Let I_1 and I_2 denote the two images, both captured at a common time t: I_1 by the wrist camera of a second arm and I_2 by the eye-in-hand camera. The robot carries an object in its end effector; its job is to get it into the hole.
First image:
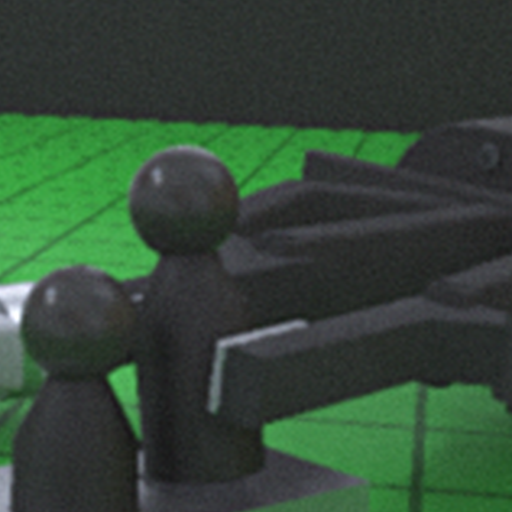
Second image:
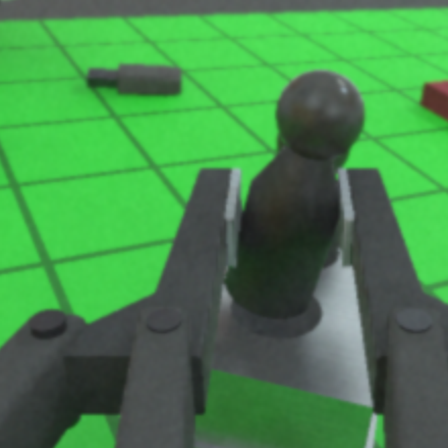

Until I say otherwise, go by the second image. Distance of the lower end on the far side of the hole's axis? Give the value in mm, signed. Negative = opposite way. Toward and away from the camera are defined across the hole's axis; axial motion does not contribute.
2
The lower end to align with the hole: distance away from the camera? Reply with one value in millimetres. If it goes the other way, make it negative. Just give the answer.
-2
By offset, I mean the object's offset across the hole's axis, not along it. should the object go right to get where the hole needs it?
yes
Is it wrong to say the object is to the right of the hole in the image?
Yes
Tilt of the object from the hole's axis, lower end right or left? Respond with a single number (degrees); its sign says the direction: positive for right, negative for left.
-8.5
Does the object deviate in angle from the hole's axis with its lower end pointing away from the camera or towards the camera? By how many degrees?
towards, 0.6 degrees
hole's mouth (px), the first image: (202, 480)
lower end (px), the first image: (205, 471)
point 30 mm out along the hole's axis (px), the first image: (210, 277)
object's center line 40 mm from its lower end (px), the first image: (182, 191)
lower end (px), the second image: (267, 291)
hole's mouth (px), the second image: (276, 308)
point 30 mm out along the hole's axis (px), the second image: (293, 171)
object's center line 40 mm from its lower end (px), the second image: (322, 106)
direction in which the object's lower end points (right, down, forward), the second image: [-0.25, 0.87, 0.42]
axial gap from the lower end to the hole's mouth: 2 mm
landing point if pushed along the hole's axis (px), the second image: (266, 300)
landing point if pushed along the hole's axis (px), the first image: (204, 486)
